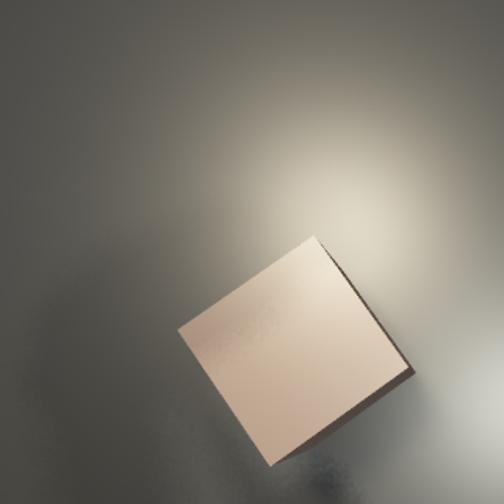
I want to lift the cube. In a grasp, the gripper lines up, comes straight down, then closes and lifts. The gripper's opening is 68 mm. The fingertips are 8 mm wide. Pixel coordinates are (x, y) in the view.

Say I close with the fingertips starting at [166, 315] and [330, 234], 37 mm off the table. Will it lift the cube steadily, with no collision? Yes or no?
No
